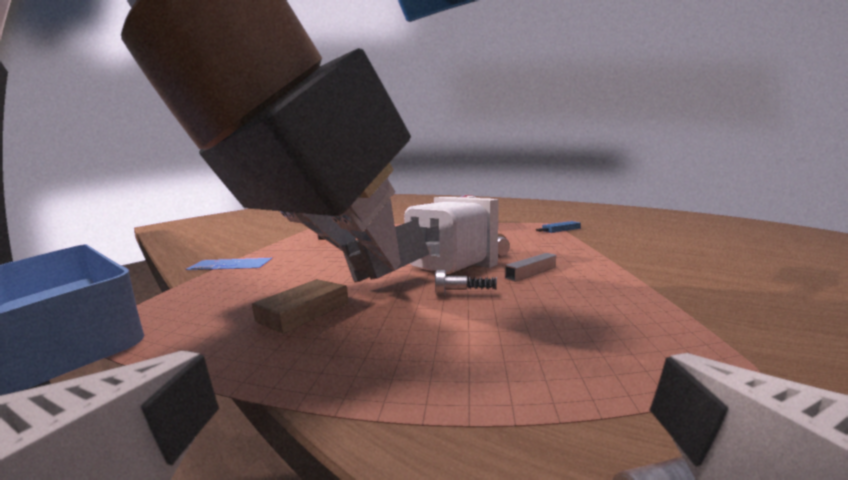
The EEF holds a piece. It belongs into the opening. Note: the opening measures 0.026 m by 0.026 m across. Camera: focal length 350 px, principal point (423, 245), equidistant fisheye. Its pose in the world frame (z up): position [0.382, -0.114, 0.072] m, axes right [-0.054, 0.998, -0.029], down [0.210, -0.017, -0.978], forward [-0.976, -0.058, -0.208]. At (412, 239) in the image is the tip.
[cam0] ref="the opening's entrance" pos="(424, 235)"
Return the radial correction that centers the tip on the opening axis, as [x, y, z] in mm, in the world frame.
[2.0, 2.5, 1.3]

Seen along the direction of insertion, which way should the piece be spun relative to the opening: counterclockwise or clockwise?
It should be spun clockwise.

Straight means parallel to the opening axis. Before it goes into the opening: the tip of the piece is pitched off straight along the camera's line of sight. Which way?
Toward the lens

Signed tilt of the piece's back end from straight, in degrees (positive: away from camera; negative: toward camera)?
+2°

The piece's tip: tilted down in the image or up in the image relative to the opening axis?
Up

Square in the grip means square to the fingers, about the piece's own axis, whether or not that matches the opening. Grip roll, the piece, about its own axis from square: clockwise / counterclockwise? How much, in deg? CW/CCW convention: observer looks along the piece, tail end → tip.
17 degrees counterclockwise

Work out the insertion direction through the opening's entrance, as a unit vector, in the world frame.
[-0.79, 0.62, 0.00]

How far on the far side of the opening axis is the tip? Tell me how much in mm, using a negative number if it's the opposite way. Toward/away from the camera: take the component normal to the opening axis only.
3

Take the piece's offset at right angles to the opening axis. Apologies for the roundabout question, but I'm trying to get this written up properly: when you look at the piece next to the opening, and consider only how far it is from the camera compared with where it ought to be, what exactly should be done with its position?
Move it closer to the camera

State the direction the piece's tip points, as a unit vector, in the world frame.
[-0.78, 0.62, 0.11]
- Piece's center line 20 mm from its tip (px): (391, 248)
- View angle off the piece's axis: 47 degrees
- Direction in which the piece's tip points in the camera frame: [0.65, -0.29, 0.70]
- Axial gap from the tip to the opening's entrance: 9 mm
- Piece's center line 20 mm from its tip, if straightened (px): (391, 244)
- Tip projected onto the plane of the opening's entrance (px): (421, 237)
